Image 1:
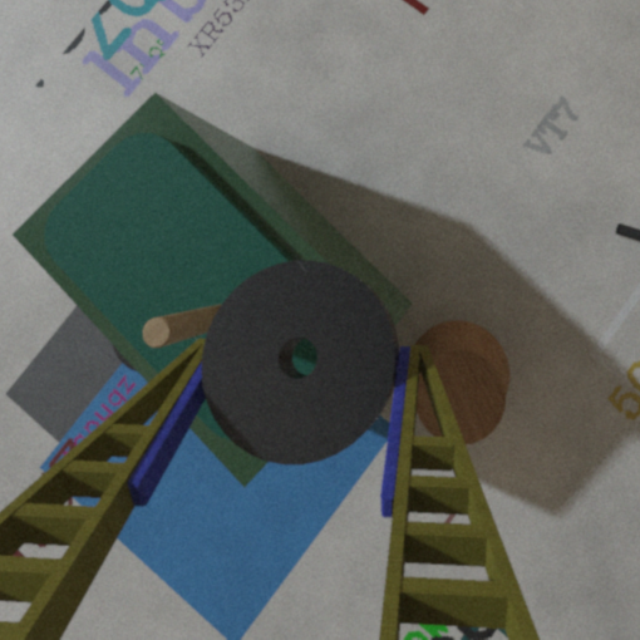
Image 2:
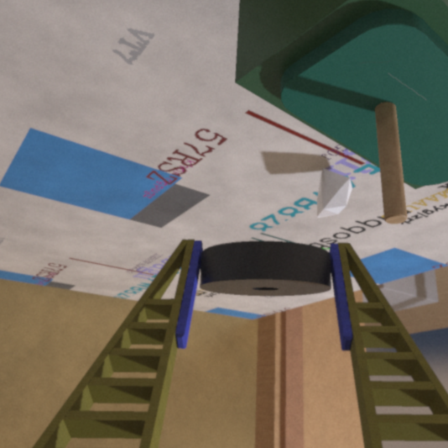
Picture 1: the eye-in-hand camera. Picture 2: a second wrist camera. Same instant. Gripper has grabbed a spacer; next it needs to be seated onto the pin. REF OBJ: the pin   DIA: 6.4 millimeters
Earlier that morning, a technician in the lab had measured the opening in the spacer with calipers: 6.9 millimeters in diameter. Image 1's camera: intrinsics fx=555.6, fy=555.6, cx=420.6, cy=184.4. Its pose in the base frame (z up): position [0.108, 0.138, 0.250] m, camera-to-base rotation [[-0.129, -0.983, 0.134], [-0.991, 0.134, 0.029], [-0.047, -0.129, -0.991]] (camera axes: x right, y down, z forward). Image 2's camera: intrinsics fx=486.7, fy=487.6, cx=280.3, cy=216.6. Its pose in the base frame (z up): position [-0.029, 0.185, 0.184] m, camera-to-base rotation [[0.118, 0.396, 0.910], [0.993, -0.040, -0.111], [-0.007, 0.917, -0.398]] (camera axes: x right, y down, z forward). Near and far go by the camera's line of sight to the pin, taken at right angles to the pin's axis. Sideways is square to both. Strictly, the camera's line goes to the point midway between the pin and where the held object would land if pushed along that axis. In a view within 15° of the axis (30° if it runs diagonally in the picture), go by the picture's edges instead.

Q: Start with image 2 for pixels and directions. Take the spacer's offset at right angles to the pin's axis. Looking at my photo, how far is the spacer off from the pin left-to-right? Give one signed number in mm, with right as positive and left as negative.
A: -35.7 mm
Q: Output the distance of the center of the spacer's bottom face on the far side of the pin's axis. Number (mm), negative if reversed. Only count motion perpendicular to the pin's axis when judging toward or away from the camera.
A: -7.0
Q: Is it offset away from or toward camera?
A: Toward
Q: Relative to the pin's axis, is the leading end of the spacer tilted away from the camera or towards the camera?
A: Towards
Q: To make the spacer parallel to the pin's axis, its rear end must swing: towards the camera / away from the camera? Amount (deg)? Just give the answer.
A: 8° towards
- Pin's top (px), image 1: (156, 332)
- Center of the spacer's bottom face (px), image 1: (310, 356)
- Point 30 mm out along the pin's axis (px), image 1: (59, 357)
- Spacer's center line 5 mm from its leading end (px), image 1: (303, 357)
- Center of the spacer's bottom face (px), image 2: (266, 254)
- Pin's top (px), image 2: (395, 220)
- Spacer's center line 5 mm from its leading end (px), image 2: (265, 273)
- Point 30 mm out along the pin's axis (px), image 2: (406, 327)
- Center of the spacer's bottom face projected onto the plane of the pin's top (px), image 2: (266, 215)
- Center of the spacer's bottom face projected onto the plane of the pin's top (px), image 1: (323, 346)
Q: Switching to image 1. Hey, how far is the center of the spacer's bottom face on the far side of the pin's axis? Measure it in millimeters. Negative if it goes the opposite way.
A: -32.8
